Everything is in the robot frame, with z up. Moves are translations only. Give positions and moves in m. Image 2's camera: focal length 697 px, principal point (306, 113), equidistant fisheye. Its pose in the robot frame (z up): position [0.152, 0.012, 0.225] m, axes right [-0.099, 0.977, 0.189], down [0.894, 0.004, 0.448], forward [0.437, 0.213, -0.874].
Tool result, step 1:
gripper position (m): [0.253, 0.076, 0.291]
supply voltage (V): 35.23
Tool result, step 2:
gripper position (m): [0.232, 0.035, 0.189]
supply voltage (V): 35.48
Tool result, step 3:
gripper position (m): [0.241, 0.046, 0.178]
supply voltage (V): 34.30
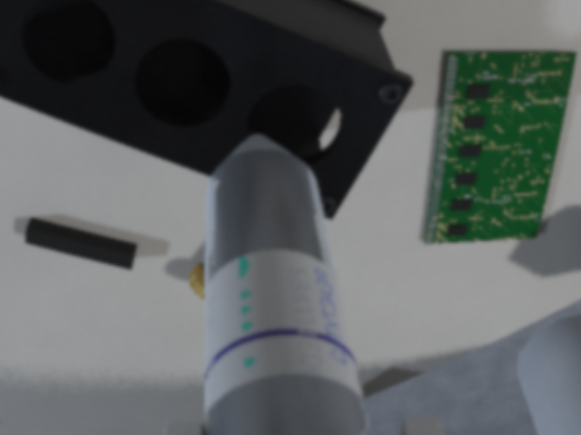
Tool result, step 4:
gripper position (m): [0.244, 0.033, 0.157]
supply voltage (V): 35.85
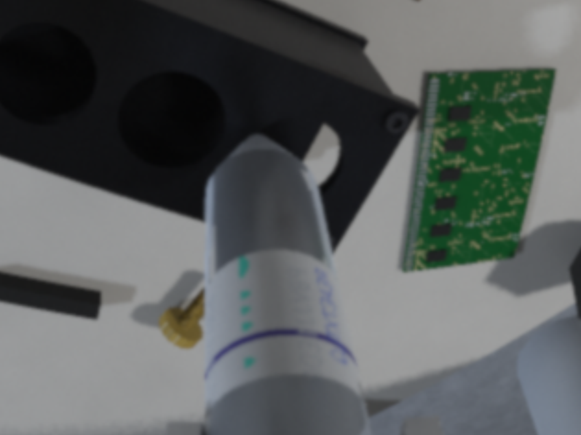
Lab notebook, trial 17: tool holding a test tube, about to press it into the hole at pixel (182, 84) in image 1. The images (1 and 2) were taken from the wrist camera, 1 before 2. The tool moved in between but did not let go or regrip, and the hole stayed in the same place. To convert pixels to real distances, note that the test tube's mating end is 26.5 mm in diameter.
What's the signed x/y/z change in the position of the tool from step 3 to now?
[0.003, -0.013, -0.021]
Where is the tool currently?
[0.244, 0.033, 0.157]
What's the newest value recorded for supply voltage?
35.85 V
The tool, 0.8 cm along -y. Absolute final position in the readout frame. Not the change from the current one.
[0.244, 0.025, 0.157]
